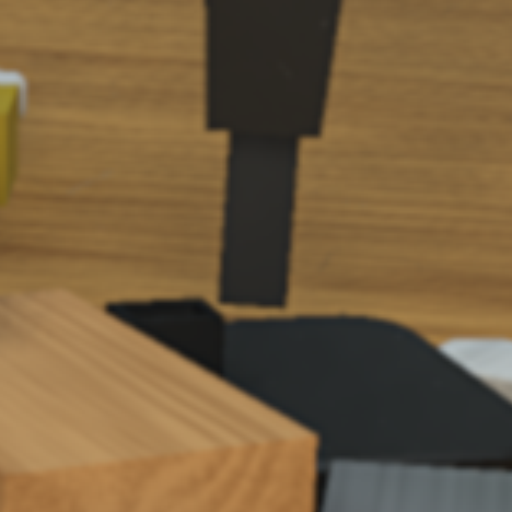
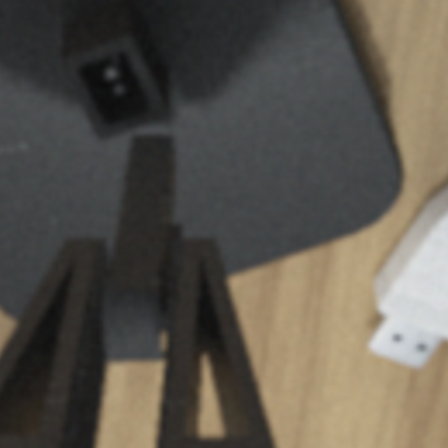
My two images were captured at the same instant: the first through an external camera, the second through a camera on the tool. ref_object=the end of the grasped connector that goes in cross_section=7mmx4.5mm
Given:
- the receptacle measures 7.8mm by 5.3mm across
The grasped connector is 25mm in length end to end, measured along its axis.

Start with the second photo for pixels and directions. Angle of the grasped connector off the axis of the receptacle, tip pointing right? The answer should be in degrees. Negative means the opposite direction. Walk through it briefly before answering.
Tip at (153, 160)
20 mm back along its center line: (136, 292)
If it were straight, that would be at (153, 287)
The difference has a component of 16.5 px left
At about 11.02 px/mm, that's 16.5 / 11.02 = 1.5 mm
Its rear end leans asin(1.5 / 20) = 4° that way, so its tip points right
Answer: +4
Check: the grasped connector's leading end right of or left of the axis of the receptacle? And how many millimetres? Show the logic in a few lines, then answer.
Tip at (153, 160), receptacle at (114, 89)
Gap along the axis ≈ 0.3 mm
Pushed straight in, it lands at (153, 159)
Its miss has a component of 40.5 px right
Scale that way ≈ 9.91 px/mm
Offset = 40.5 / 9.91 = 4.1 mm
Answer: right, 4.1 mm
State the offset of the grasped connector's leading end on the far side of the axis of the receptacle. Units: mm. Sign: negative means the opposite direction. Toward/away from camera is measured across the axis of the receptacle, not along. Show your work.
The second photo: tip at (153, 160), receptacle at (114, 89)
The first photo: tip at (252, 300), receptacle at (165, 309)
Let g be the gap along the axis, d the offset away from the second photo's camera, and s the offset to the right in the second photo
s ≈ 4.1 mm
In the second photo it looks 7.2 mm out along the axis: 0.53 g + 0.85 d - 0.02 s = 7.2
In the first photo it looks 1.2 mm out along the axis: 0.96 g - 0.03 d + 0.26 s = 1.2
Solving: g = 0.4 mm, d = 8.3 mm
Answer: +8.3
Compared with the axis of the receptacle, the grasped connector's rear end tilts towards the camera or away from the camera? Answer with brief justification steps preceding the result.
Tip at (153, 160)
20 mm back along its center line: (136, 292)
If it were straight, that would be at (153, 287)
The difference has a component of 5.9 px away from the camera
At about 8.65 px/mm, that's 5.9 / 8.65 = 0.7 mm
Its rear end leans asin(0.7 / 20) = 2° that way, so its tip points towards the camera
Answer: away
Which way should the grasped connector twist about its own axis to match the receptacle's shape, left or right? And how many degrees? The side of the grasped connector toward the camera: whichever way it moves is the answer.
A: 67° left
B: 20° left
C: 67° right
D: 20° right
B
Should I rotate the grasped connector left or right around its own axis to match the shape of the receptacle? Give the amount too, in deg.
left, 20°
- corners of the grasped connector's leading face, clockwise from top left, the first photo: (218, 290), (287, 295), (286, 310), (216, 305)
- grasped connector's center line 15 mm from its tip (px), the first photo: (262, 157)
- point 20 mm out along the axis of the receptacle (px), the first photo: (171, 111)
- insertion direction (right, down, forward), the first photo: [-0.03, 0.94, 0.33]
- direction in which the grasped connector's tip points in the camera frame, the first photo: [-0.05, 0.92, 0.40]
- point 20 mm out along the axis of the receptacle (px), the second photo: (109, 210)
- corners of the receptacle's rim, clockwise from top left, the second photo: (74, 67), (123, 50), (154, 111), (105, 128)
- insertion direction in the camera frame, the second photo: [-0.09, -0.46, 0.88]
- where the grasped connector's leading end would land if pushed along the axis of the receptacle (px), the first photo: (252, 303)
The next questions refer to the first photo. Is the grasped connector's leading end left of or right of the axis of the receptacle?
right
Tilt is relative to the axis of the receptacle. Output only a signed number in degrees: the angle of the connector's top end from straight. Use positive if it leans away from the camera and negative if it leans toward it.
-4
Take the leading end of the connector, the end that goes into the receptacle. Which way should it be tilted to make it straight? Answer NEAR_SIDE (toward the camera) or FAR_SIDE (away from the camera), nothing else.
NEAR_SIDE
